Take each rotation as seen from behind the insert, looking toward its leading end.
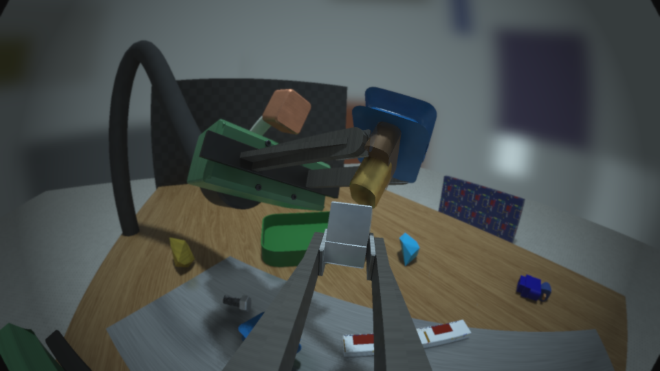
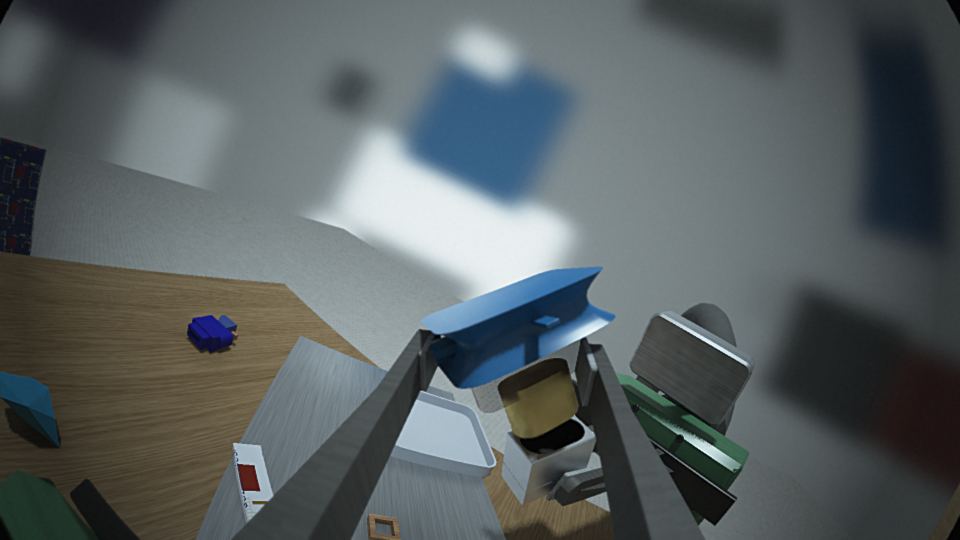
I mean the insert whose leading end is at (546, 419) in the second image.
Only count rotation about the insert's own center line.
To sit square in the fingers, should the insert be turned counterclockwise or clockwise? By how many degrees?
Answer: 26° clockwise
